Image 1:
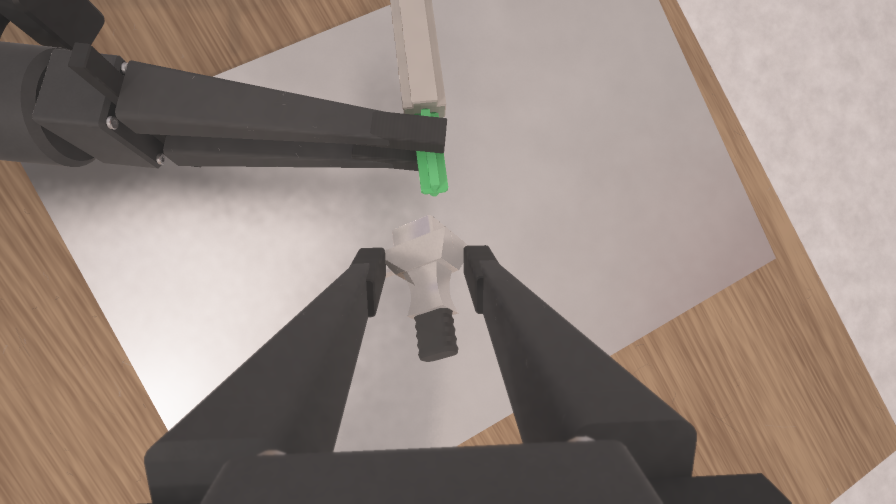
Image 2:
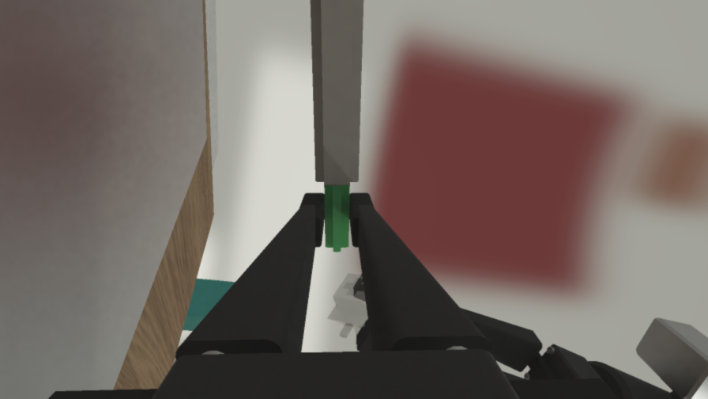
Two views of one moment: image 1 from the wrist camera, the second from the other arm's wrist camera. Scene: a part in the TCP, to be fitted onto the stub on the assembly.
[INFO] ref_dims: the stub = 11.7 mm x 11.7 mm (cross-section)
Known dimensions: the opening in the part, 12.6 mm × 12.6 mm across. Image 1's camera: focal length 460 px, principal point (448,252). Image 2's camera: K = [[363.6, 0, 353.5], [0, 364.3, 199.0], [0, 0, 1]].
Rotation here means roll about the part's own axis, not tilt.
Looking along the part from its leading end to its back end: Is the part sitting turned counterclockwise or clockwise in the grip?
Clockwise
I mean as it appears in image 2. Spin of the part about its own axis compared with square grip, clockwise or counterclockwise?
Clockwise
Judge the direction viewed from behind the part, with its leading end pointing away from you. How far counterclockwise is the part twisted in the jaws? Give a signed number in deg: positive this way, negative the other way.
30
